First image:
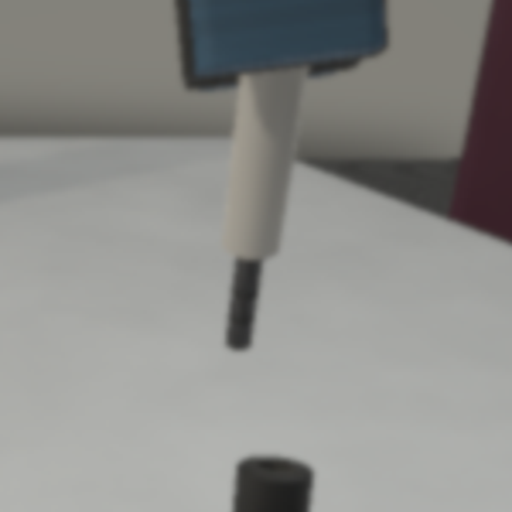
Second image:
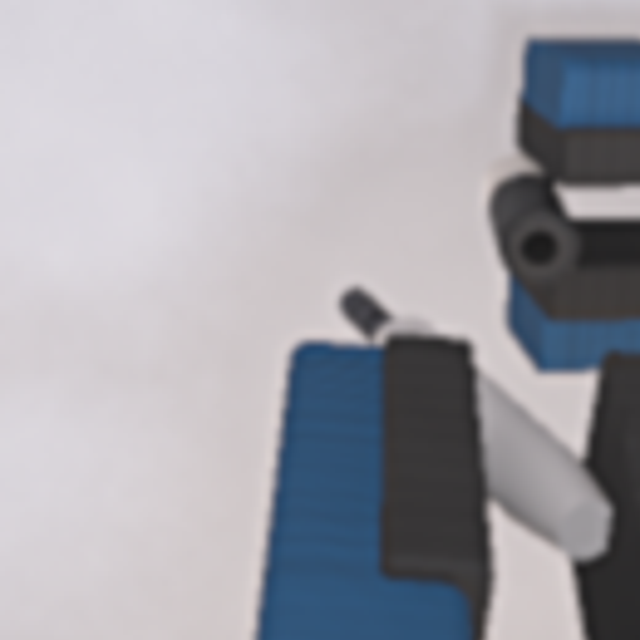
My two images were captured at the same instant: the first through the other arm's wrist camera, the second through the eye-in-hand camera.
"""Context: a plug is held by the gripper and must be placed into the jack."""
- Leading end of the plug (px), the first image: (237, 346)
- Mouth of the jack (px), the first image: (275, 465)
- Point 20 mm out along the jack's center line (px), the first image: (293, 285)
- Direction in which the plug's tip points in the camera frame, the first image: [-0.04, 0.80, 0.60]
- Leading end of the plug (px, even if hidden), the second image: (352, 301)
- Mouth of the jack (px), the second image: (539, 248)
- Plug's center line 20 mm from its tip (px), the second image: (430, 376)
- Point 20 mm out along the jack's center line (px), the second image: (563, 314)
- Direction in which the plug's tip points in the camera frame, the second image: [-0.31, -0.27, 0.91]
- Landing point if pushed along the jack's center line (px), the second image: (353, 270)
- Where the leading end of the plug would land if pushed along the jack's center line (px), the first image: (231, 418)
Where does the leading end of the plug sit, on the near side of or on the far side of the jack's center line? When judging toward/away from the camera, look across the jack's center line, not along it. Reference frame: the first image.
Far side
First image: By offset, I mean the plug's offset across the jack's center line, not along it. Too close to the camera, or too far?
Too far.
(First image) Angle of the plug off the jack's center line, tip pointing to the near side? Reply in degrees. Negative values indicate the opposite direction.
-20
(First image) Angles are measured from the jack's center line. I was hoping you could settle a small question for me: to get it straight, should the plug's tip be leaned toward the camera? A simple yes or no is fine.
Yes
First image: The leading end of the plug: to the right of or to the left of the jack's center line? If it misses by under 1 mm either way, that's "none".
Left
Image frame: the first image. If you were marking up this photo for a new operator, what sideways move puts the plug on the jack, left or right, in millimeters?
Right, 5.7 mm
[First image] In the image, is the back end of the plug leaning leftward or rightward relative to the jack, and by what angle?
Rightward, 3°
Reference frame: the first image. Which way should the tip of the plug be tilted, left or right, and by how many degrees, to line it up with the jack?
Right, 3 degrees
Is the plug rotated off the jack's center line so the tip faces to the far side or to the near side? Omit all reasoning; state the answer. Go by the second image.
Near side
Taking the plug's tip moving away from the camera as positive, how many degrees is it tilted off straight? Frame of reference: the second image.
-4°
